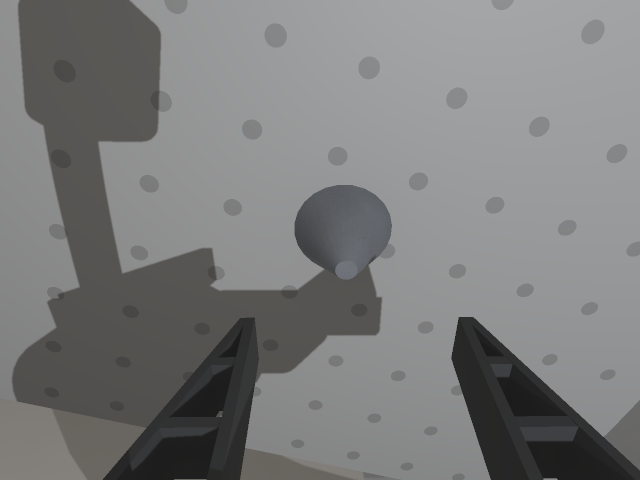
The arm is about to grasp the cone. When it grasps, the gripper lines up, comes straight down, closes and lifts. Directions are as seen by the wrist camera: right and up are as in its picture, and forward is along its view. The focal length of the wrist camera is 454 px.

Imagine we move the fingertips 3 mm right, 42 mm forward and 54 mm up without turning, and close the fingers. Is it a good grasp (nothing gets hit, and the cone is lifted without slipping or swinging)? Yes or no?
No

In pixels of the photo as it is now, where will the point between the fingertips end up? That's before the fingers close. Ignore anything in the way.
(355, 180)

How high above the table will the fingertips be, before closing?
21 mm

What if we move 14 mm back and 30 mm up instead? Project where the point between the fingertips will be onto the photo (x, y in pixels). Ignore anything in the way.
(359, 243)

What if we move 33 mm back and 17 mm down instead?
(366, 441)
